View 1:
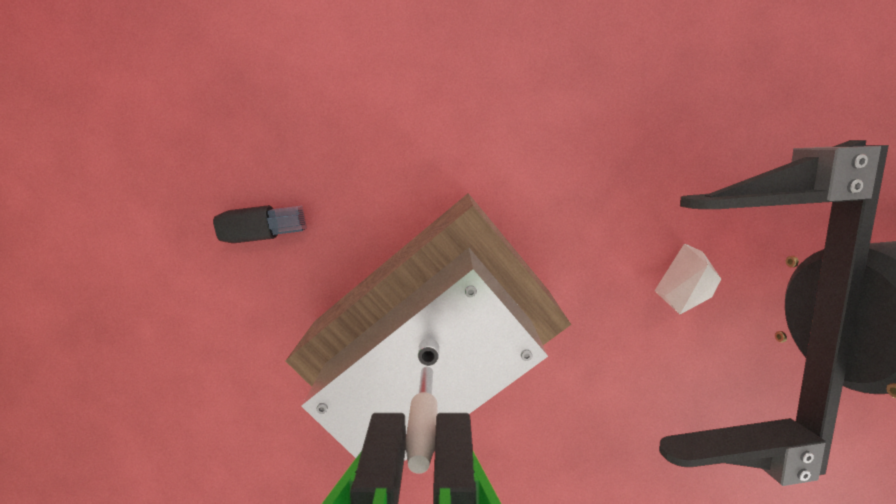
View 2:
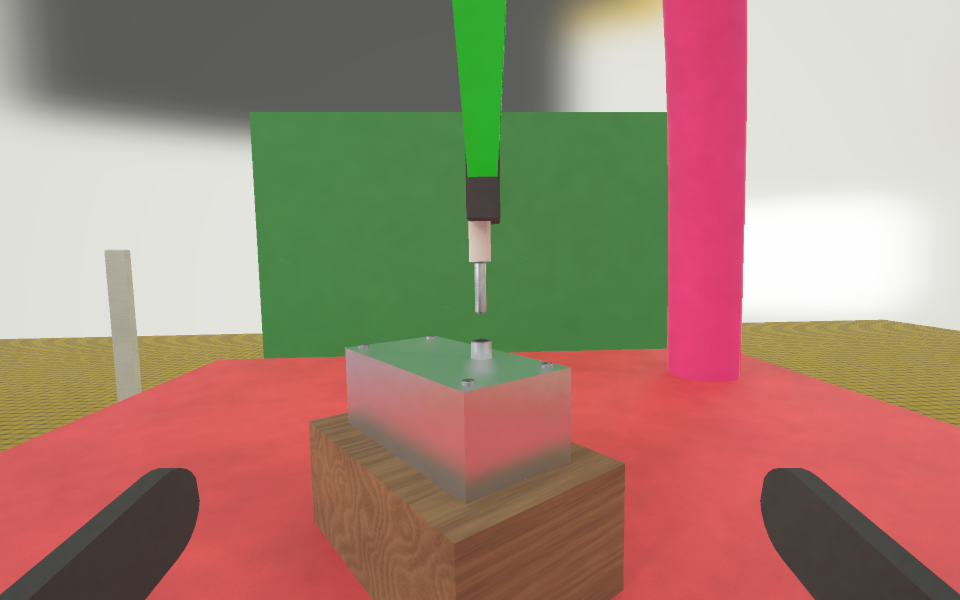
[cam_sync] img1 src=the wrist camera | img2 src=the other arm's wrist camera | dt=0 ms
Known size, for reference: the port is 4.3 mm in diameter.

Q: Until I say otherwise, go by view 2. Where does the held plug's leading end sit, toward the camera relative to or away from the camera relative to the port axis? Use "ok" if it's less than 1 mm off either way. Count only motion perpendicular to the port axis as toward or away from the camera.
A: ok

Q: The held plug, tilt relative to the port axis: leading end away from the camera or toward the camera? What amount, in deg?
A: 0.0 deg
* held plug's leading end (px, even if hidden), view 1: (427, 371)
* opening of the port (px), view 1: (428, 356)
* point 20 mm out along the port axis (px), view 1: (425, 388)
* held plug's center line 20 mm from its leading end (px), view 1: (423, 408)
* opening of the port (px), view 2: (481, 340)
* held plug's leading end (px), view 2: (480, 313)
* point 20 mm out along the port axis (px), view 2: (480, 283)
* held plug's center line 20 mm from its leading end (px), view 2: (479, 255)
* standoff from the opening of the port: 10 mm
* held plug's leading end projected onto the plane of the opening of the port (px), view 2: (481, 340)
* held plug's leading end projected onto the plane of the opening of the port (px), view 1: (428, 356)

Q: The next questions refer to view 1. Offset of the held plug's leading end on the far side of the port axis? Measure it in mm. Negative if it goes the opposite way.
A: 0
